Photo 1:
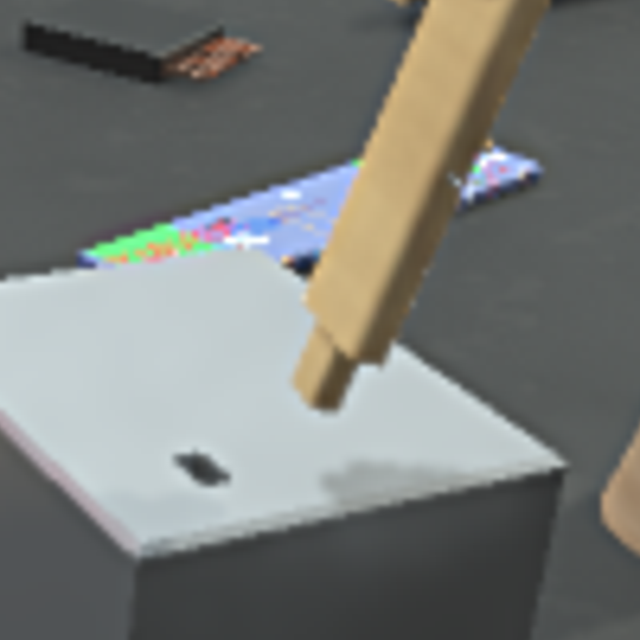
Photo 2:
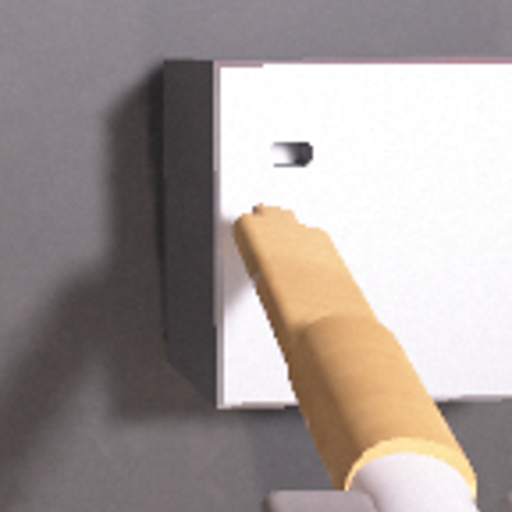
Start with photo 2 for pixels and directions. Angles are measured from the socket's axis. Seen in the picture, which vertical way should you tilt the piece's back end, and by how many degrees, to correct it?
Up, 15.3°

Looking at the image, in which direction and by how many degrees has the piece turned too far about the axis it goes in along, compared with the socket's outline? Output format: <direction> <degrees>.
clockwise 11.9

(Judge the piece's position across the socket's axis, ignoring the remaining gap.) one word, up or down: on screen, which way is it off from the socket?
down

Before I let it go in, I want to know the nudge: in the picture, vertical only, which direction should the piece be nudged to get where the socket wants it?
Up

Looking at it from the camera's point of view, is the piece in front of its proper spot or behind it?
front

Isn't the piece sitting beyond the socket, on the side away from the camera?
No
